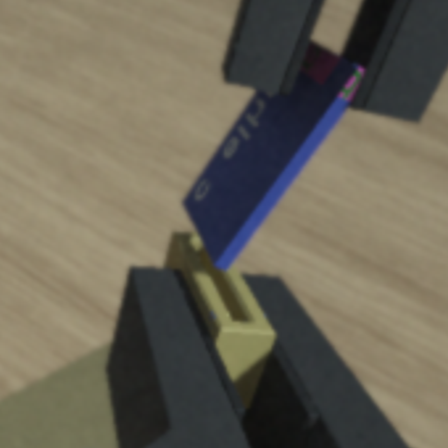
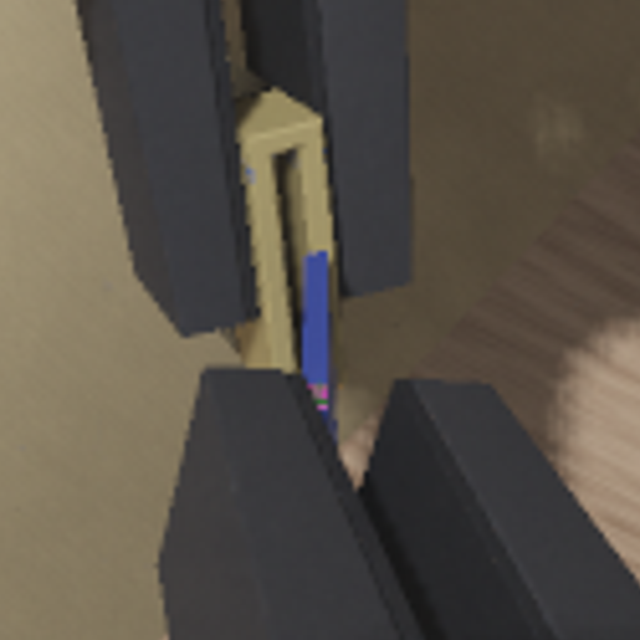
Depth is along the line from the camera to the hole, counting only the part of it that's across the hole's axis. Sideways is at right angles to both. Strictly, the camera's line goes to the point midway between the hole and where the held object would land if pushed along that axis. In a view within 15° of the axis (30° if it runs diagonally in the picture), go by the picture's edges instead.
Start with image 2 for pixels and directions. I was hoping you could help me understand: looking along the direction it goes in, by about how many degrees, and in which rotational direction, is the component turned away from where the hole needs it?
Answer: 2° clockwise
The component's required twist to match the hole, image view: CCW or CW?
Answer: CCW
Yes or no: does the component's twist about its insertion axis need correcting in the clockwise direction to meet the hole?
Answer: No
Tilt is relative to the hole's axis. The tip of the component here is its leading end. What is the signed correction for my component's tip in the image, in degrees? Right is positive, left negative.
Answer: -19°
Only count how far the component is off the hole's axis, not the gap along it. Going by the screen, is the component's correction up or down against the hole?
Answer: The correction is up on the screen.
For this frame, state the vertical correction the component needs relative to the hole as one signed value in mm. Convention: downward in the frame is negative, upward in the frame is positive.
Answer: +9 mm
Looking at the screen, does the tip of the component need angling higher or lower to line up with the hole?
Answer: Lower
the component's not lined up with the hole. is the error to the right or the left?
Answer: to the right
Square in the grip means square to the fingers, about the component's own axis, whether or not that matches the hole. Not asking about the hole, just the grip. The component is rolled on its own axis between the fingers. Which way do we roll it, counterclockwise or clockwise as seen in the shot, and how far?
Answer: Clockwise, 15°
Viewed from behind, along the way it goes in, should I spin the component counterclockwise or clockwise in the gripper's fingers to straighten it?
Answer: clockwise
